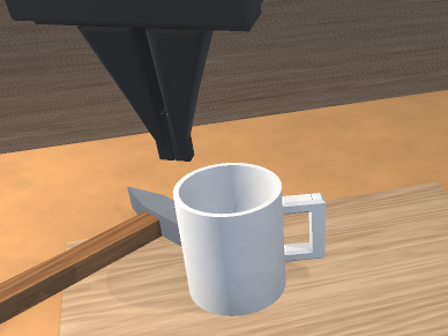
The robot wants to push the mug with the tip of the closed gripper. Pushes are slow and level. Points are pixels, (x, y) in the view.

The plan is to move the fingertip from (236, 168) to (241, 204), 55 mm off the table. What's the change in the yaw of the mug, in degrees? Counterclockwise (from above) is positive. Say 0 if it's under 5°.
0

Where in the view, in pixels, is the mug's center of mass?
(243, 244)

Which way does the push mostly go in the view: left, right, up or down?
down
